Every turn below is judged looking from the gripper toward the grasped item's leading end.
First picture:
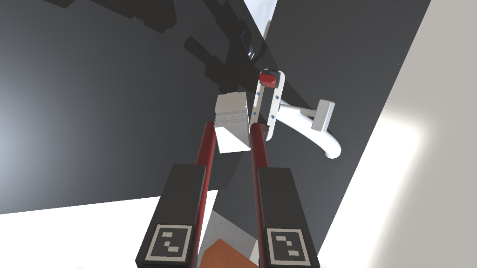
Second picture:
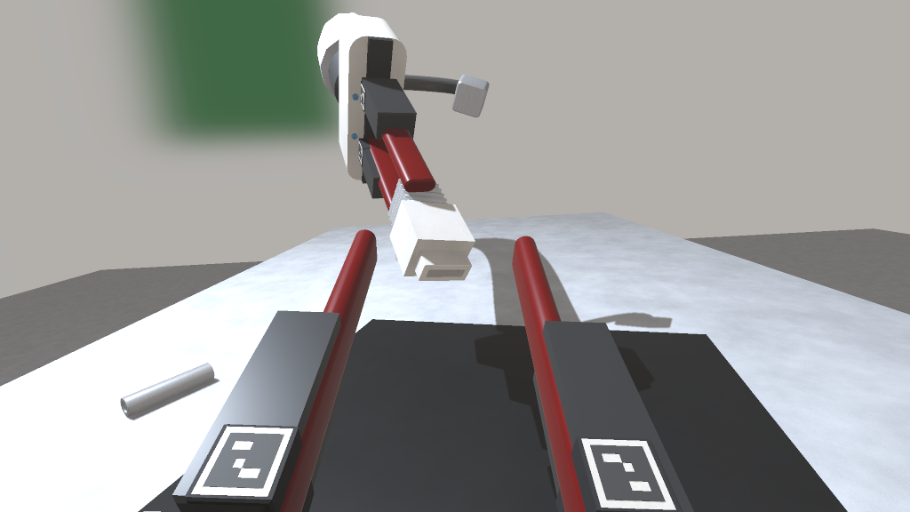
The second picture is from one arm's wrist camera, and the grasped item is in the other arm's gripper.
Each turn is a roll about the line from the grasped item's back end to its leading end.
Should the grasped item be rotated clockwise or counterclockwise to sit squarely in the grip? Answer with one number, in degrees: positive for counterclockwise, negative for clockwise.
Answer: -10
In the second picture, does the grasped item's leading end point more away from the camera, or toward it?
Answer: toward
